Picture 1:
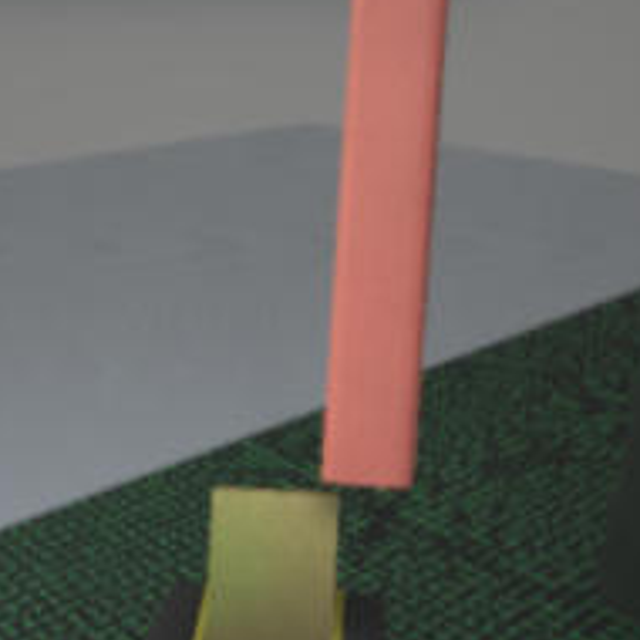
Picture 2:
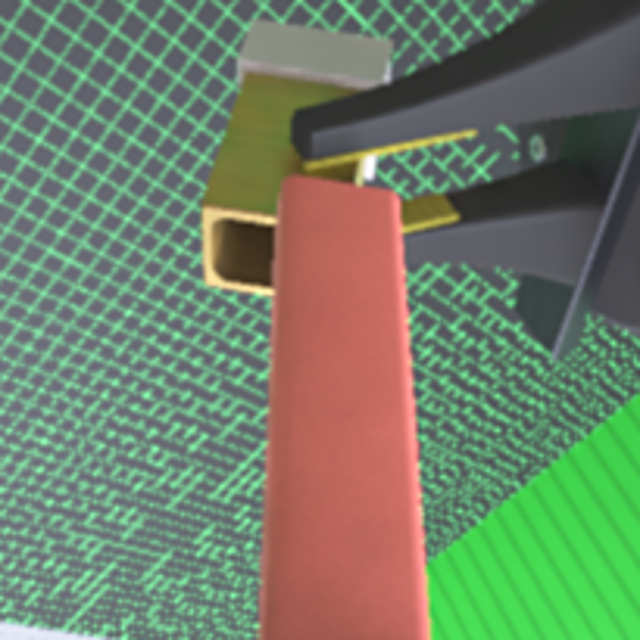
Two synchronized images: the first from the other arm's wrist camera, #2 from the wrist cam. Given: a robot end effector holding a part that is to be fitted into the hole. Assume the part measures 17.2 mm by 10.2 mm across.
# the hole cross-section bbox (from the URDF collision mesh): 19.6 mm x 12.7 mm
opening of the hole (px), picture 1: (280, 490)
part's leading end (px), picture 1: (369, 476)
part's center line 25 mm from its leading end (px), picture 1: (384, 271)
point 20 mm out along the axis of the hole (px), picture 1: (287, 342)
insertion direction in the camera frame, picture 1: [-0.05, 1.00, -0.05]
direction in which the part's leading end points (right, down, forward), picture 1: [-0.05, 0.99, 0.09]
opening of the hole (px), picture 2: (271, 258)
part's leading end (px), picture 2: (336, 213)
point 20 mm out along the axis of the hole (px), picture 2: (248, 345)
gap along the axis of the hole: 2.2 mm
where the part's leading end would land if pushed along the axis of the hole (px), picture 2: (338, 204)
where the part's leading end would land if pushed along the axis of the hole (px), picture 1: (369, 494)
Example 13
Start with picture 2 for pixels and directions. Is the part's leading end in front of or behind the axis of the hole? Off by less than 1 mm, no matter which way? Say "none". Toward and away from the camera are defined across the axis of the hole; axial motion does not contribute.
in front
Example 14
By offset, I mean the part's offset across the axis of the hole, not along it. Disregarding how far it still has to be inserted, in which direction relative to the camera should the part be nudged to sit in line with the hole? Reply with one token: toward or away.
away
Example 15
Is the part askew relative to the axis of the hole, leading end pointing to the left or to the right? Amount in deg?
8° left
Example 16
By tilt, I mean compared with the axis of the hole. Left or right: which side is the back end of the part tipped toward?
Right
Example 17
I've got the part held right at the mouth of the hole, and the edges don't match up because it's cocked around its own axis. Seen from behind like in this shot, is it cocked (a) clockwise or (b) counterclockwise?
a
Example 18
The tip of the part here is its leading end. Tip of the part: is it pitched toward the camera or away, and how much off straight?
Away, 3°
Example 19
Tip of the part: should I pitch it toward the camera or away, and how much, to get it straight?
Toward, 3°
